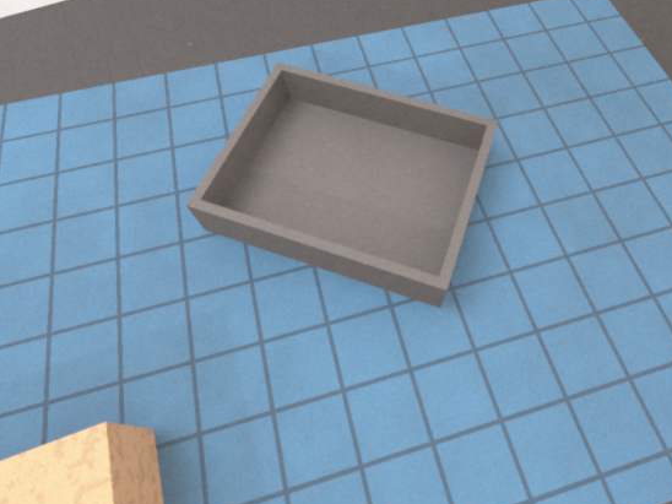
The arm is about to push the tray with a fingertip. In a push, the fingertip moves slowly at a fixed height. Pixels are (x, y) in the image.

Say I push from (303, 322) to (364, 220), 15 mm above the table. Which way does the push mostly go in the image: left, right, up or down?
up

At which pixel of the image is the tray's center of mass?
(353, 179)

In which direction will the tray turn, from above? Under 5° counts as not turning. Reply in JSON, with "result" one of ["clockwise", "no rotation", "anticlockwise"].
{"result": "anticlockwise"}
